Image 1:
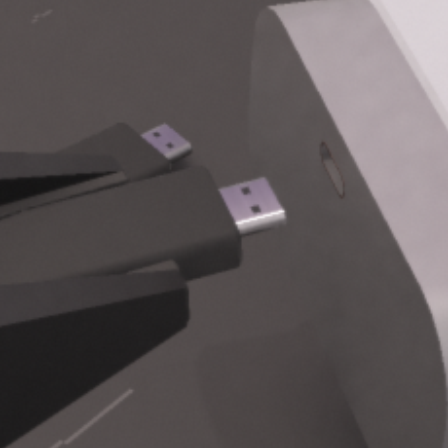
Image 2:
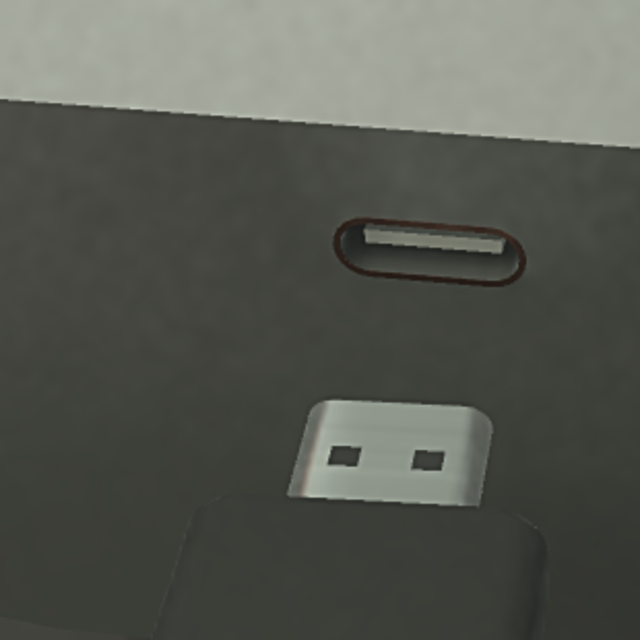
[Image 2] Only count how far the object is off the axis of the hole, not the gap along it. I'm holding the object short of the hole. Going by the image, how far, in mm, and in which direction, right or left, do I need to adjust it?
1.2 mm, left

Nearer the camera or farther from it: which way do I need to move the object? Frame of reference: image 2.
Nearer the camera.

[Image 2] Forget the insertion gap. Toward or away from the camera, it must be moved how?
Toward the camera

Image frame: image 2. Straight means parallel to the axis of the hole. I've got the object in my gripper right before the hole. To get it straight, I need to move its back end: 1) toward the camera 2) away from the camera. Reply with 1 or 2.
1

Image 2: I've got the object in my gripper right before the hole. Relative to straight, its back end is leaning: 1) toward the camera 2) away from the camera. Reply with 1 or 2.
2

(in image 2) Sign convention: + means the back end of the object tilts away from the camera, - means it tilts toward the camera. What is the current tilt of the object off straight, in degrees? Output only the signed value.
+4

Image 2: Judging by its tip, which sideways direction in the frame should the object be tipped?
Right

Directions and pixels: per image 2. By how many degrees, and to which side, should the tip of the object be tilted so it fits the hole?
4° to the right
